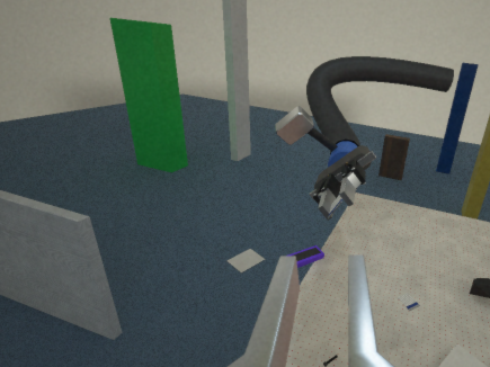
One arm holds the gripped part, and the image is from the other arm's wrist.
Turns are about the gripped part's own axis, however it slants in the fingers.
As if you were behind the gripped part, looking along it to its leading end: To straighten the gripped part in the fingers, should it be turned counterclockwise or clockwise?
Counterclockwise
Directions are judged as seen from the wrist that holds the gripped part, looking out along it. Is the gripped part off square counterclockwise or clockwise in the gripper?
Clockwise
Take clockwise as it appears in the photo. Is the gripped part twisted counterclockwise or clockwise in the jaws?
Counterclockwise
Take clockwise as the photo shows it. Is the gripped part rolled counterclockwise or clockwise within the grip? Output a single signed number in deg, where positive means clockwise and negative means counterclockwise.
-18
